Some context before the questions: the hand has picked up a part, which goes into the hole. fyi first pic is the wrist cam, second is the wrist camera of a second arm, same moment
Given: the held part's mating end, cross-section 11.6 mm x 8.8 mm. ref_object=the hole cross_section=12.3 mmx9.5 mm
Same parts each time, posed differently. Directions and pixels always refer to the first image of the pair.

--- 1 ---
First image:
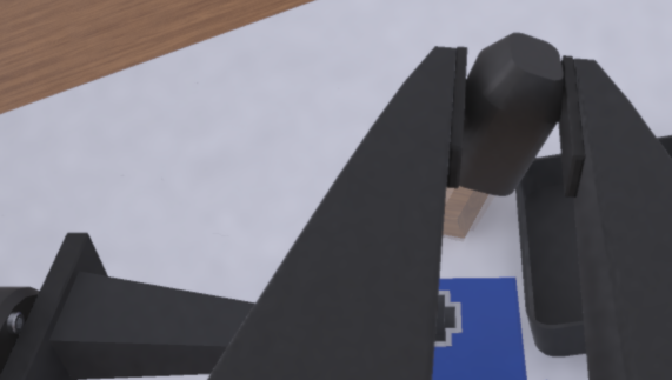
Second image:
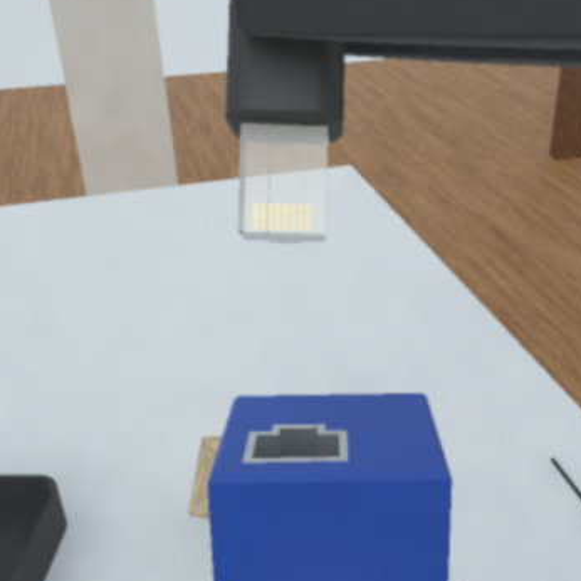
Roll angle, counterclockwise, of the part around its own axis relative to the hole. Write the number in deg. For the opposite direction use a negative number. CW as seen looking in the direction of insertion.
0

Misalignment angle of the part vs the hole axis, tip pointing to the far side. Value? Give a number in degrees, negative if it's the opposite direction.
1

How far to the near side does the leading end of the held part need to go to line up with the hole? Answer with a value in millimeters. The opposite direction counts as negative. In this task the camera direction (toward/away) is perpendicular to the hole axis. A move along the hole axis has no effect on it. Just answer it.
1.4

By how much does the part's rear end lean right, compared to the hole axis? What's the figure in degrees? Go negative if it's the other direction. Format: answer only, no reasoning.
20
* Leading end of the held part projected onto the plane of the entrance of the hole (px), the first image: (442, 312)
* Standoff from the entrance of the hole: 29.9 mm

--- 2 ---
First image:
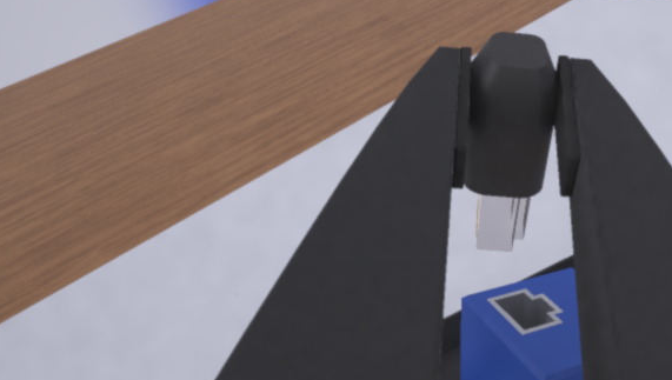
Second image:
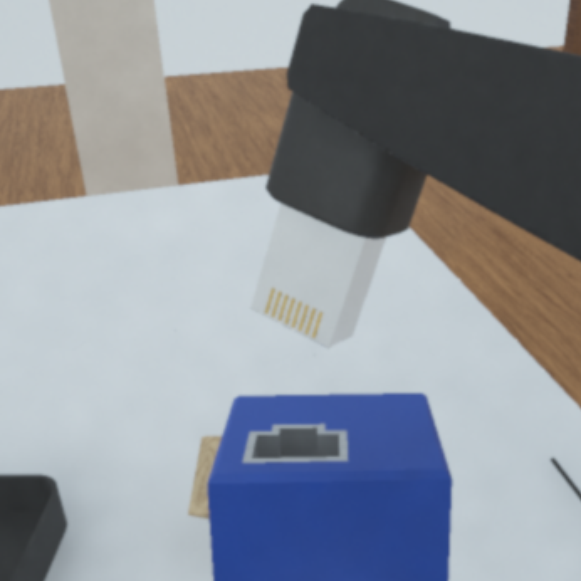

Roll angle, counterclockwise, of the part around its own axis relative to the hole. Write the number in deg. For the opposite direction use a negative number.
-28

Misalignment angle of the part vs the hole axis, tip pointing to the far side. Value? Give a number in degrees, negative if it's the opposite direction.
18

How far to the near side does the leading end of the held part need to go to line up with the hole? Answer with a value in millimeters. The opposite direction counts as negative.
-5.6

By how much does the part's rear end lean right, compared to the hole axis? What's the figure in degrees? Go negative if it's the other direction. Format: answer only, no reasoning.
5
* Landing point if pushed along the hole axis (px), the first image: (491, 324)
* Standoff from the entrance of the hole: 21.2 mm
